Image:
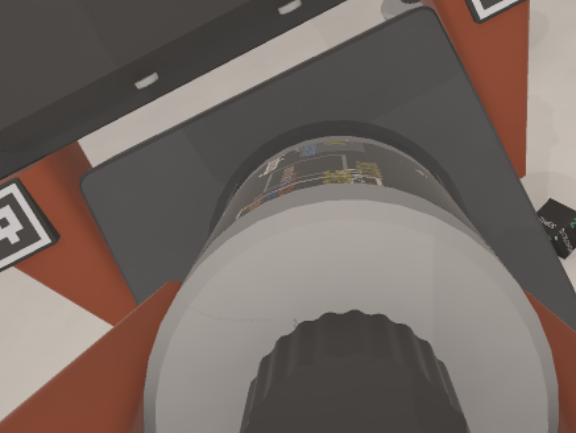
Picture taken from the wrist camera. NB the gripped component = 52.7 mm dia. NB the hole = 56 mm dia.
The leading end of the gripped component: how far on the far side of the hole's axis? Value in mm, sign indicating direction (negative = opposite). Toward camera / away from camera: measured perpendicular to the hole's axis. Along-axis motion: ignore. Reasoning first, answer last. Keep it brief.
Leading end at (340,258), hole at (340,254)
Gap along the axis ≈ 8.4 mm
Pushed straight in, it lands at (340,246)
Its miss has a component of 7.2 px to the near side
Scale that way ≈ 4.47 px/mm
Offset = 7.2 / 4.47 = 1.6 mm
Answer: -1.6
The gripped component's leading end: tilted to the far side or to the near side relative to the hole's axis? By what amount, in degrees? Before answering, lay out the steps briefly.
Leading end at (340,258)
50 mm back along its center line: (348,369)
If it were straight, that would be at (347,371)
The difference has a component of 2.4 px to the near side
At about 7.06 px/mm, that's 2.4 / 7.06 = 0.3 mm
Its tail end leans asin(0.3 / 50) = 0° that way
Answer: 0 degrees
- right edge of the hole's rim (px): (465,246)
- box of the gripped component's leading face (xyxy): [226, 144, 455, 373]
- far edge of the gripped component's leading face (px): (347,373)
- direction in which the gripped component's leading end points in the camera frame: [0.00, 0.00, 1.00]
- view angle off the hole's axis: 17 degrees
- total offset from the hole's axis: 1.6 mm
